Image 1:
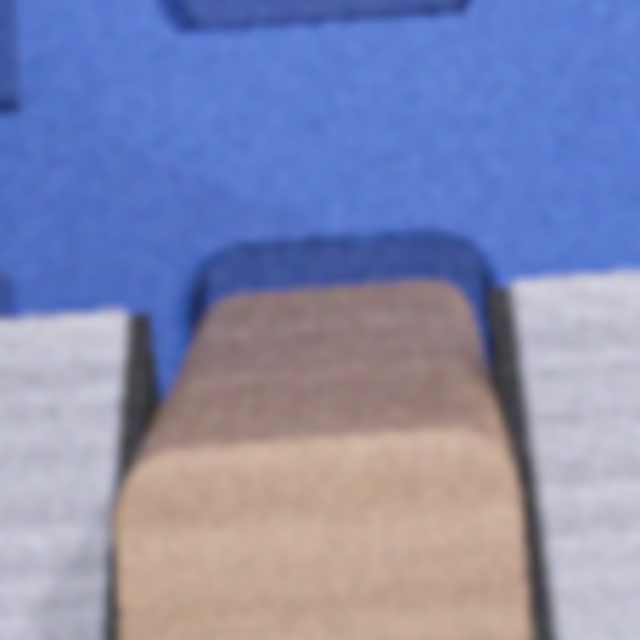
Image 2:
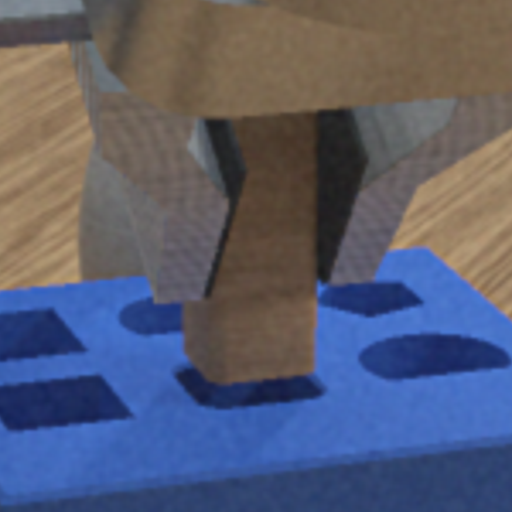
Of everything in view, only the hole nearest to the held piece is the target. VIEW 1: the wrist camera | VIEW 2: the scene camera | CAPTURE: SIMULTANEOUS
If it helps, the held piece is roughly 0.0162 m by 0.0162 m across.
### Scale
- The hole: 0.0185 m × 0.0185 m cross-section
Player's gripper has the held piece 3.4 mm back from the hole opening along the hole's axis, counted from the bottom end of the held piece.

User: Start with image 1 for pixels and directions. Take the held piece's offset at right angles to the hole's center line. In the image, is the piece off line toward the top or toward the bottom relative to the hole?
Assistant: Toward the bottom
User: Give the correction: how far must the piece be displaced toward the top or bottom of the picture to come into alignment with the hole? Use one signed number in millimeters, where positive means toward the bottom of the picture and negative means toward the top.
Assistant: -0.8 mm
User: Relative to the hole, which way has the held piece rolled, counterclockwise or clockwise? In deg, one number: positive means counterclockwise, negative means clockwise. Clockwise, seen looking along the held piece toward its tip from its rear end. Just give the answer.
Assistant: 0
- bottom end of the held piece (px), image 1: (342,430)
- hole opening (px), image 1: (345,405)
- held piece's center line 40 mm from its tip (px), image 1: (328,623)
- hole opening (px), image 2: (248,380)
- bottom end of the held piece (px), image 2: (249,360)
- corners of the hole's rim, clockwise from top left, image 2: (167,366), (288,352), (330,395), (206,410)
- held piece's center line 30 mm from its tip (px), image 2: (249,159)
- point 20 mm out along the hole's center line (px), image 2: (249,248)
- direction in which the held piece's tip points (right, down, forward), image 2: [-0.01, 0.97, 0.26]
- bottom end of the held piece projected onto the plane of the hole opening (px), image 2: (248,382)
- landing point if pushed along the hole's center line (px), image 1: (343,419)
